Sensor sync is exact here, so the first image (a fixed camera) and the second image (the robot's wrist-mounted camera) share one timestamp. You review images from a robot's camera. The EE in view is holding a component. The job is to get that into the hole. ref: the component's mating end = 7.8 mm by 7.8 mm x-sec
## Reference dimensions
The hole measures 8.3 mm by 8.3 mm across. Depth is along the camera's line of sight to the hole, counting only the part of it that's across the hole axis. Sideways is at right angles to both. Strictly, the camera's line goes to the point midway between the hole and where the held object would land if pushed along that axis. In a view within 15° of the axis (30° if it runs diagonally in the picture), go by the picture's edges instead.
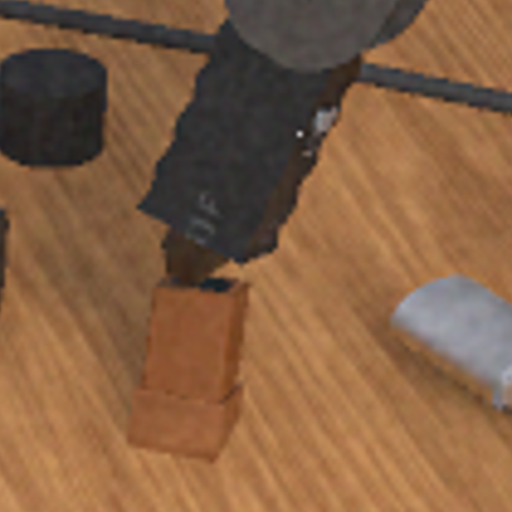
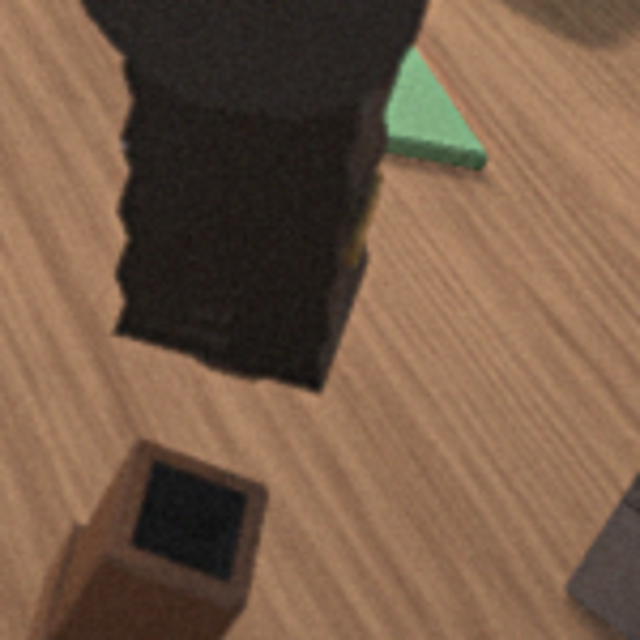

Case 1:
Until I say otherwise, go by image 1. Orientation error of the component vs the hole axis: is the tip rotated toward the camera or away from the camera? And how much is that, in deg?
away, 3°
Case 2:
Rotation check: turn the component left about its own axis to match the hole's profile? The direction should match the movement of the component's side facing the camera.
no
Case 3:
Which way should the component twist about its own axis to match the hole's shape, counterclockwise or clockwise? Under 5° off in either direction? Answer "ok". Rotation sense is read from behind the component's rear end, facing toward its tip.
counterclockwise
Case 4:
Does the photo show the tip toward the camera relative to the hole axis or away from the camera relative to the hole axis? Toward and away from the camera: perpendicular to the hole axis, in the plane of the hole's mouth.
toward
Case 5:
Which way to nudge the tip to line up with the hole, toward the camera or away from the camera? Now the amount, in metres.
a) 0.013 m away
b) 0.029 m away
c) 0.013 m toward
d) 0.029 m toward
a
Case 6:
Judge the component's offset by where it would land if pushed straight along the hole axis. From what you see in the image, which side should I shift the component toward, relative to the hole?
The right
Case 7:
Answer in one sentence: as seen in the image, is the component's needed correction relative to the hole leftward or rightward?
Its needed correction is rightward.
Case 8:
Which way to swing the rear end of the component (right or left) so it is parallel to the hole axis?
left
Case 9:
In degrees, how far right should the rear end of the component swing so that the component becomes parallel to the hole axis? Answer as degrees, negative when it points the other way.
-17
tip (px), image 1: [183, 278]
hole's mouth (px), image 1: [202, 282]
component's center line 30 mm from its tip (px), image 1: [273, 85]
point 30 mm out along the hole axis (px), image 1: [230, 75]
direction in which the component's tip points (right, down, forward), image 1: [-0.36, 0.86, 0.35]
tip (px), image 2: [237, 359]
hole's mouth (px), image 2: [190, 519]
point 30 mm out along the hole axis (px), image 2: [341, 287]
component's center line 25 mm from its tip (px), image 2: [260, 137]
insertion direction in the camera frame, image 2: [-0.36, 0.70, 0.61]
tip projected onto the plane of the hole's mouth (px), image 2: [223, 383]
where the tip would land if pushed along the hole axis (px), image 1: [180, 302]
